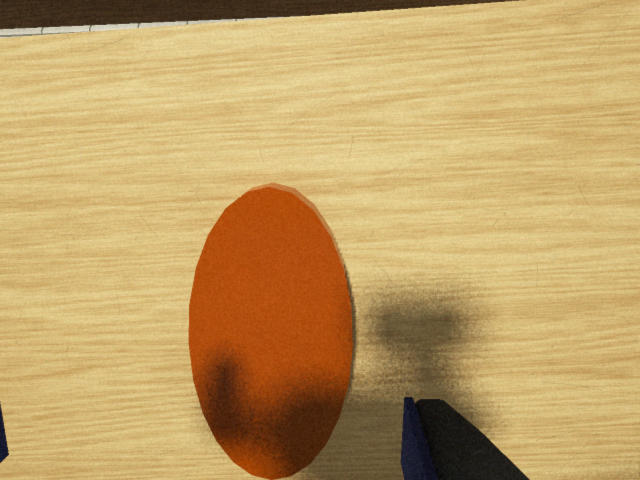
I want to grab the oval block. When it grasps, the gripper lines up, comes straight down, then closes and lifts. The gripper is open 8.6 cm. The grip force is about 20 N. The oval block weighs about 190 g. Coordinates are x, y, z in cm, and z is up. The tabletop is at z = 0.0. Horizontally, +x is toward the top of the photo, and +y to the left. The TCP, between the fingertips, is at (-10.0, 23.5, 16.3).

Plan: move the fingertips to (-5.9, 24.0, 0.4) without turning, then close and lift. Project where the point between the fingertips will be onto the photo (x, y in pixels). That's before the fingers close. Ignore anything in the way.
(267, 167)

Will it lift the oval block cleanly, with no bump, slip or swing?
No.
